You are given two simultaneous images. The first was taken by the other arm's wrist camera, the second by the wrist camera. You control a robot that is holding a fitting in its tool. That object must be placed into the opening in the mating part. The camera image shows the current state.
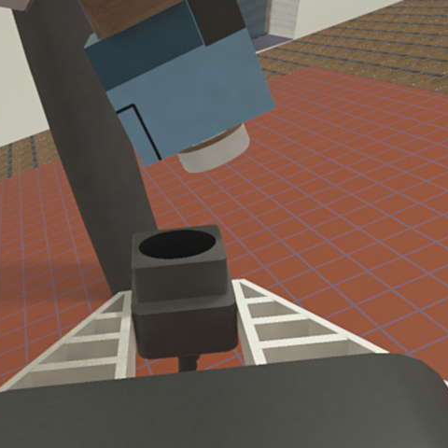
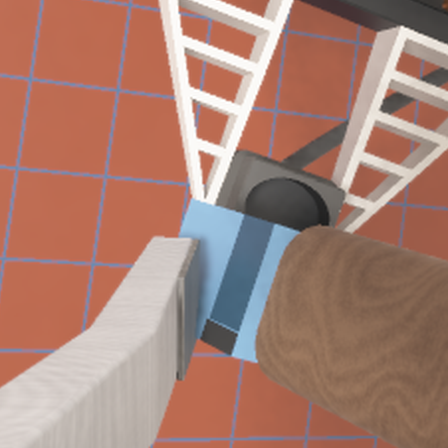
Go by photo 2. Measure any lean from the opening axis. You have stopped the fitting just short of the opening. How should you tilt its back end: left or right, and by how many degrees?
Left, 18.0°
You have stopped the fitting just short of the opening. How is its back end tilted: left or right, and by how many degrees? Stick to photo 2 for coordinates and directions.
Right, 18.0°
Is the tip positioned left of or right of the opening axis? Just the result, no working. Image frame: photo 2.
Left
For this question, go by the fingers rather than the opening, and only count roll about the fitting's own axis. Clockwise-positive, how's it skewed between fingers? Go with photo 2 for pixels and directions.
+19.5°
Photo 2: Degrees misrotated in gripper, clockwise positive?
+19.5°
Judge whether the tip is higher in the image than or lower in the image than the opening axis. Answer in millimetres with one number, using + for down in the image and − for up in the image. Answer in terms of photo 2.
+8
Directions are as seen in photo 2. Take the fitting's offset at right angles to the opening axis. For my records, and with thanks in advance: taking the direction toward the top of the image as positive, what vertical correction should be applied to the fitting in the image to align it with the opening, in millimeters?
+8 mm
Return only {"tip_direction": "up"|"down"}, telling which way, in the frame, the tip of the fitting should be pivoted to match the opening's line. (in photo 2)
{"tip_direction": "down"}
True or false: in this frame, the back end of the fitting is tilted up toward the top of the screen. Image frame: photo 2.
False
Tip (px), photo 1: (217, 156)
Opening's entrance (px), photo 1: (177, 243)
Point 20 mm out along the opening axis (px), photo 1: (167, 152)
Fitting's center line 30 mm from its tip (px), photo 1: (158, 22)
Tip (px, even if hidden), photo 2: (223, 268)
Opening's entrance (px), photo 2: (287, 213)
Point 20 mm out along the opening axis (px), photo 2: (316, 219)
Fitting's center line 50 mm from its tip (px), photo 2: (408, 342)
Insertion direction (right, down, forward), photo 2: [-0.29, 0.10, 0.95]
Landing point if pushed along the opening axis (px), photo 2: (209, 261)
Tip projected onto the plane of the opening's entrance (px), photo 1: (221, 212)
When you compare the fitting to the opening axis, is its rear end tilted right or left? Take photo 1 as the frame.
Left
